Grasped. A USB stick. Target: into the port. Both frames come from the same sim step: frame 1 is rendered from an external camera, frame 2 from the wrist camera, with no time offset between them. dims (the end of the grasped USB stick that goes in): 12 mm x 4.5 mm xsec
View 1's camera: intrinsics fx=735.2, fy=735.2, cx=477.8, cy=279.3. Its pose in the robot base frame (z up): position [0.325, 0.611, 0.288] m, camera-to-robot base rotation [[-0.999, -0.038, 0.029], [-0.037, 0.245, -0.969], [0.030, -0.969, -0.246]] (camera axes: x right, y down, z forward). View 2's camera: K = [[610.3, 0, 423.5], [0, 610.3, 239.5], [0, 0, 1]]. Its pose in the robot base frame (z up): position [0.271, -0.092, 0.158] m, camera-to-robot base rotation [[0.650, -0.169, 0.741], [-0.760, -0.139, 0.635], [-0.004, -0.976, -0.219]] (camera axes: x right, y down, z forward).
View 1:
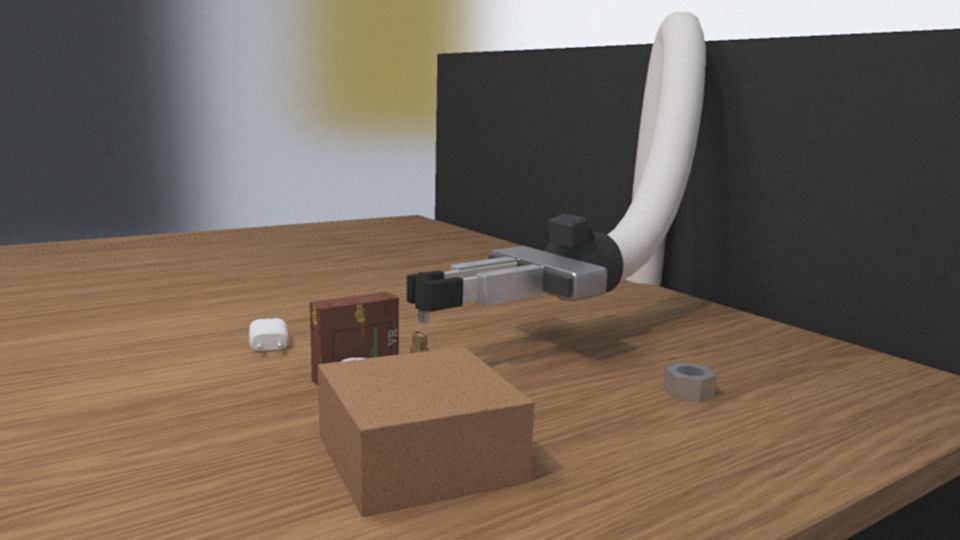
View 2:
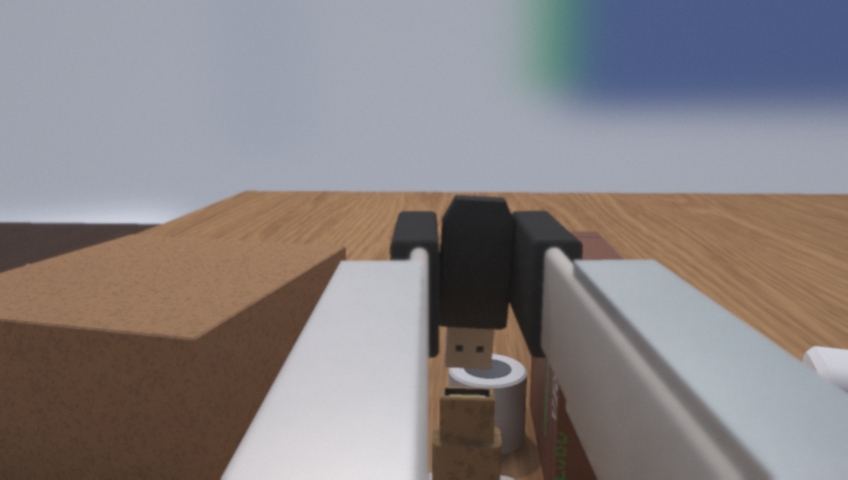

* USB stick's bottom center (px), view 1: [423, 322]
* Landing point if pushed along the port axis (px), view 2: [467, 399]
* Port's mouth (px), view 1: [419, 333]
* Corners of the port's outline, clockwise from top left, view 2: [444, 387], [489, 388], [490, 397], [444, 395]
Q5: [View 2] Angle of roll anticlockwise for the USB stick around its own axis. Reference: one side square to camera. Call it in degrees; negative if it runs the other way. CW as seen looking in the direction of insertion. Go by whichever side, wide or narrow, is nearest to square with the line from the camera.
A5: 6
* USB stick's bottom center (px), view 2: [467, 365]
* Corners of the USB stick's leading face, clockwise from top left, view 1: [417, 321], [422, 321], [429, 323], [425, 324]
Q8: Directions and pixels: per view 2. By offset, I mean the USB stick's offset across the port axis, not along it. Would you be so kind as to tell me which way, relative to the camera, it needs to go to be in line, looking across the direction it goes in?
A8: Away from the camera
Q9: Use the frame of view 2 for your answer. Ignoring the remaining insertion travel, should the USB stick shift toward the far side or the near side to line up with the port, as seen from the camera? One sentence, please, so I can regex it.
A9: It should shift toward the far side.
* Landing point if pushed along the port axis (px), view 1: [423, 333]
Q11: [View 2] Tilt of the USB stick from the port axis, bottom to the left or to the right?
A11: Left
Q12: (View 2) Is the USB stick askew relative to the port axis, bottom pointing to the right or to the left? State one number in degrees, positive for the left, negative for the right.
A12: 3
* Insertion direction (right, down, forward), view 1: [-0.03, 0.97, 0.25]
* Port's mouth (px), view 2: [467, 392]
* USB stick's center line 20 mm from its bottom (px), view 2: [473, 292]
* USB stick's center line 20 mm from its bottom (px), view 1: [424, 300]
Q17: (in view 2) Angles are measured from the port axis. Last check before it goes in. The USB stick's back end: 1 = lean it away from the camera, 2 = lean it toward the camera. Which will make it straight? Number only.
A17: 1
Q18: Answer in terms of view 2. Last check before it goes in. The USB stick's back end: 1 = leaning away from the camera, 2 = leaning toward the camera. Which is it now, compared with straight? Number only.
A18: 2
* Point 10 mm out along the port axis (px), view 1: [419, 323]
